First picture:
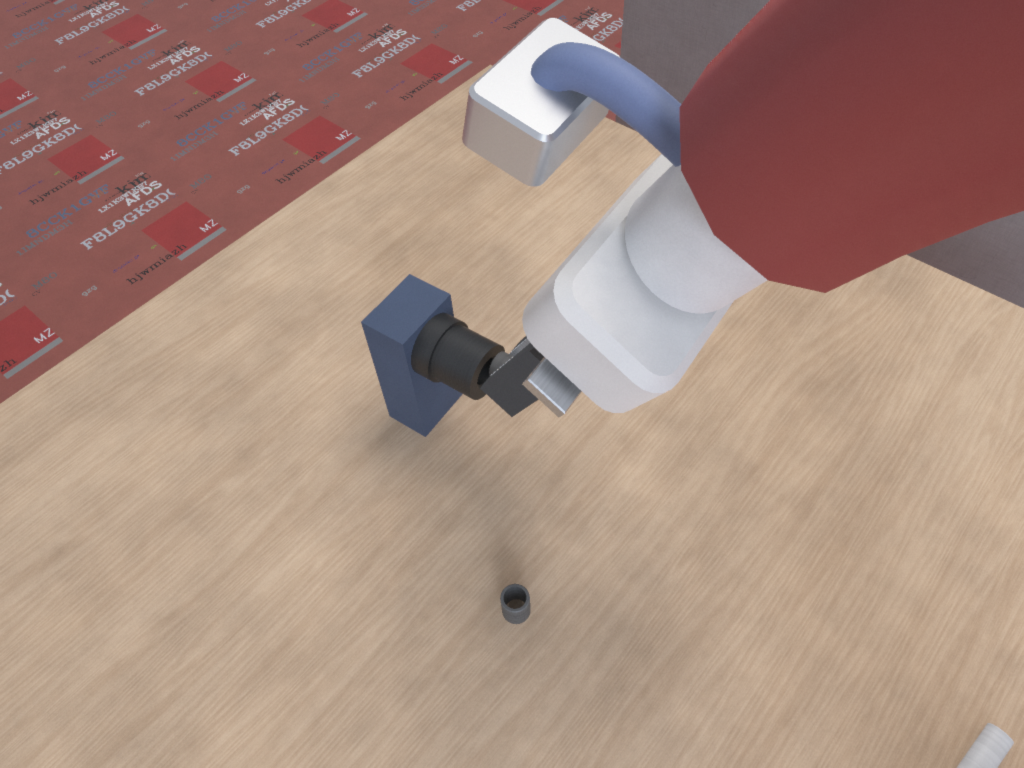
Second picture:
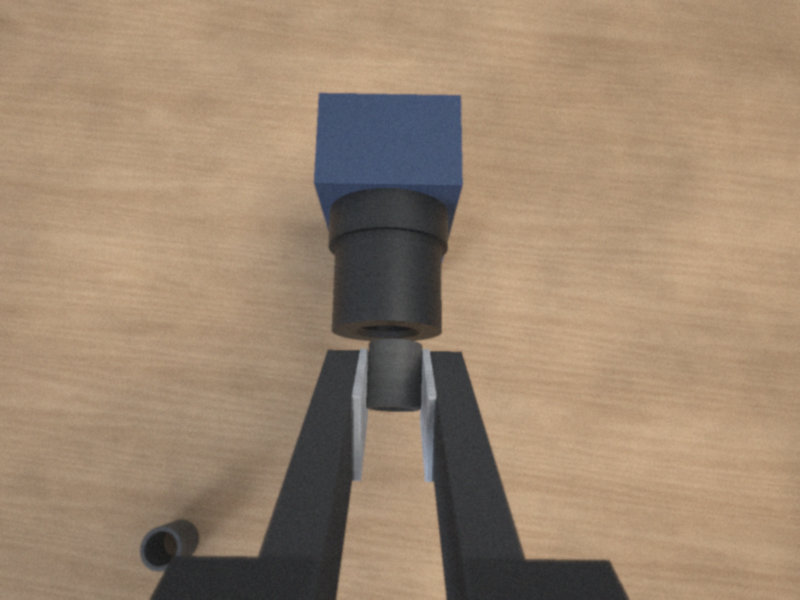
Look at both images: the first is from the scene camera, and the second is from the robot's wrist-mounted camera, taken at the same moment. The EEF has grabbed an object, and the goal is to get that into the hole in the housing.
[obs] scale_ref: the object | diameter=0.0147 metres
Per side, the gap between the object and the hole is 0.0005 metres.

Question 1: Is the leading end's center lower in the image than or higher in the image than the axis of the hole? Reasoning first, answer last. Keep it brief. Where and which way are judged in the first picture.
Leading end at [497, 364], hole at [487, 372]
Gap along the axis ≈ 5.0 mm
Pushed straight in, it lands at [489, 360]
Its miss has a component of 12.0 px toward the top of the picture
Scale that way ≈ 1.94 px/mm
Offset = 12.0 / 1.94 = 6.2 mm
=> higher
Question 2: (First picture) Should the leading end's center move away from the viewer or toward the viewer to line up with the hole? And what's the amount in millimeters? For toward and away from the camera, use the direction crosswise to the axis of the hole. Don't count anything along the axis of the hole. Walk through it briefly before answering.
The first picture: leading end at [497, 364], hole at [487, 372]
The second picture: leading end at [395, 345], hole at [386, 332]
Let g be the gap along the axis, d the offset away from the first picture's camera, and s the offset downward in the first picture
s ≈ -6.2 mm
In the first picture it looks 2.5 mm out along the axis: 0.92 g + 0.39 d = 2.5
In the second picture it looks 2.4 mm across the axis (right is positive): 0.52 d - 0.86 s = 2.4
Solving: g = 5.1 mm, d = -5.6 mm
=> away, 5.6 mm
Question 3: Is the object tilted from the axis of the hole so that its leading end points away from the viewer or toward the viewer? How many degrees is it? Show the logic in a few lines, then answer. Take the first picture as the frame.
Leading end at [497, 364]
10 mm back along its center line: [513, 372]
If it were straight, that would be at [514, 372]
The difference has a component of 0.4 px toward the viewer
At about 0.72 px/mm, that's 0.4 / 0.72 = 0.6 mm
Its back end leans asin(0.6 / 10) = 3° that way, so its leading end points away from the viewer
=> away, 3 degrees
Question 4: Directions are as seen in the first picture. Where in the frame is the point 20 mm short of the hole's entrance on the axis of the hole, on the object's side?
[520, 389]
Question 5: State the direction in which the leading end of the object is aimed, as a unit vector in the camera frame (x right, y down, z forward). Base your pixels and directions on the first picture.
[-0.81, -0.42, 0.41]
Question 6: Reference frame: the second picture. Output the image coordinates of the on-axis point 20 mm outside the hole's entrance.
[385, 402]
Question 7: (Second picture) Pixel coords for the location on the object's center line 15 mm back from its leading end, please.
[393, 400]
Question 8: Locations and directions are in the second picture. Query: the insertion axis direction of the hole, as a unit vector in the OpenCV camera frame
[0.01, -0.97, 0.25]
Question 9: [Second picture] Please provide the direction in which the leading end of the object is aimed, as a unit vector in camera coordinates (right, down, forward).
[0.03, -0.96, 0.29]
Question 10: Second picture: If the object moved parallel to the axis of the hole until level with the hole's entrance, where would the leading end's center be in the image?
[395, 326]
